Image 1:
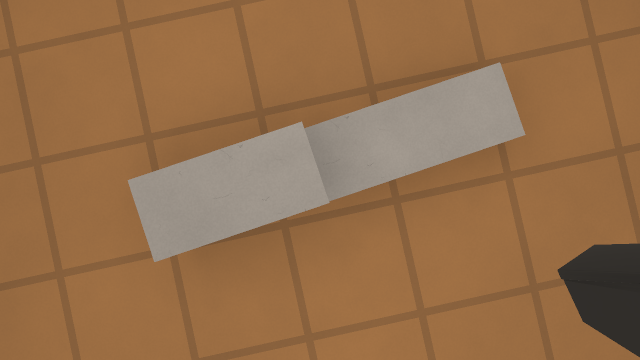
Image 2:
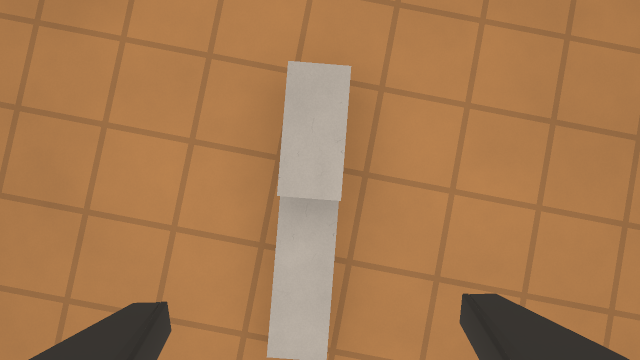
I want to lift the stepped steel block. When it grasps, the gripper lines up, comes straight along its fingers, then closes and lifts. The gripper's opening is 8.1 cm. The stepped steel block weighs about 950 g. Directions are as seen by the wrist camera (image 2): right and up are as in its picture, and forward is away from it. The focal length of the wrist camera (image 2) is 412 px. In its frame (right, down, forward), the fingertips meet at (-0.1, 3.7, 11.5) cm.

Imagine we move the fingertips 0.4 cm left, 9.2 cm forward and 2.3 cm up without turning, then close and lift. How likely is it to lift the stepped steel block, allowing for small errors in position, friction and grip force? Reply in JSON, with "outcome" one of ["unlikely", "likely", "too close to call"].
{"outcome": "too close to call"}

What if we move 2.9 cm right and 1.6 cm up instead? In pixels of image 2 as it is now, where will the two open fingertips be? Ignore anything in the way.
(274, 258) and (563, 251)

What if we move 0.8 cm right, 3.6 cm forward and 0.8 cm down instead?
(226, 305) and (447, 299)
